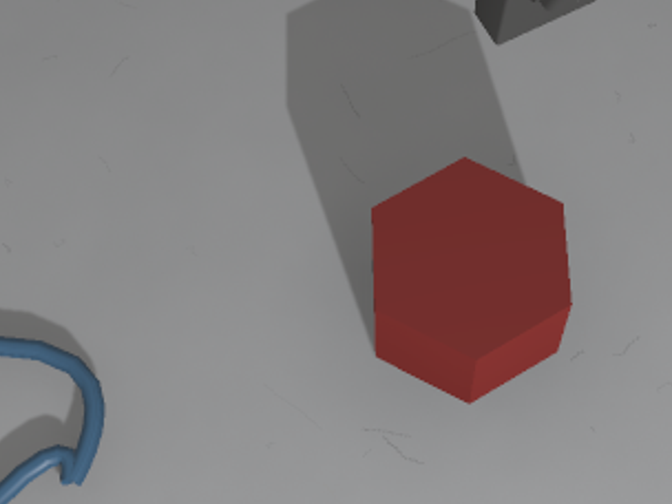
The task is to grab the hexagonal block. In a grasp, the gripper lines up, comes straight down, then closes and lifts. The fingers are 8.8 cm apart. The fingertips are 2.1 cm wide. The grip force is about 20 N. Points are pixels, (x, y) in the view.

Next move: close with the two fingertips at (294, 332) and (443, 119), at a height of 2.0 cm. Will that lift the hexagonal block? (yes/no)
no
